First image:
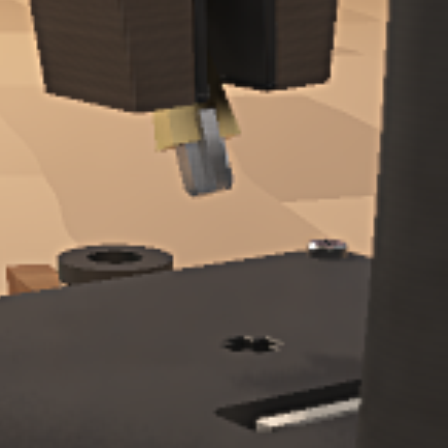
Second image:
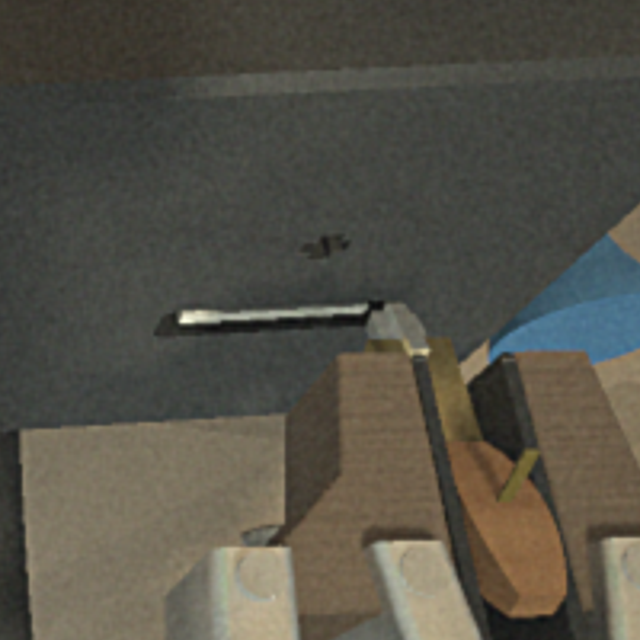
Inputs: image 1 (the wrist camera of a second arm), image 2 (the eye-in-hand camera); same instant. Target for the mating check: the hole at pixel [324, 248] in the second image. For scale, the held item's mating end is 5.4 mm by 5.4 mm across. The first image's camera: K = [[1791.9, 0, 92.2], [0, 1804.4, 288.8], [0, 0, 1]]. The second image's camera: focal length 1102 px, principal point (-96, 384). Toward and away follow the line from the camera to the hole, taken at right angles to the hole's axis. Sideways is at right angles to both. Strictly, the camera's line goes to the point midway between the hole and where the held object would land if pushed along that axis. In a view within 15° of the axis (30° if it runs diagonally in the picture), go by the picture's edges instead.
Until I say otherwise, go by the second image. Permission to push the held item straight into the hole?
No. Tilt the held item's tail end 7 deg to the left and 20 deg further from the camera, pivoting on its tip. Move the held item 4.9 mm to the left and 7.3 mm further from the camera. Then guide it straight in.
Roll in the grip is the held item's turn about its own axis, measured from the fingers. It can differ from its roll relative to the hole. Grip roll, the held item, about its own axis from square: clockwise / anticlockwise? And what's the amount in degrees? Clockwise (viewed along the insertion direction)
anticlockwise, 1 deg
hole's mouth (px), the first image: (250, 344)
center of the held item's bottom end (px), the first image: (211, 193)
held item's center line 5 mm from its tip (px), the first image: (200, 148)
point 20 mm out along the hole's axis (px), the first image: (255, 158)
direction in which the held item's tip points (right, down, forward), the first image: [0.23, 0.97, -0.04]
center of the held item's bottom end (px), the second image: (387, 316)
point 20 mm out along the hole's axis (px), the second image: (361, 386)
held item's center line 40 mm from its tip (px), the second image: (533, 600)
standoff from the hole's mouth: 14.8 mm
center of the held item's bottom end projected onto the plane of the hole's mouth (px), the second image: (357, 210)
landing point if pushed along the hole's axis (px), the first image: (209, 324)
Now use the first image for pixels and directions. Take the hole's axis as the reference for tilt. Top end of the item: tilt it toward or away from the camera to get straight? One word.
toward
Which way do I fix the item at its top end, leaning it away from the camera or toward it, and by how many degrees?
Toward the camera, 15°
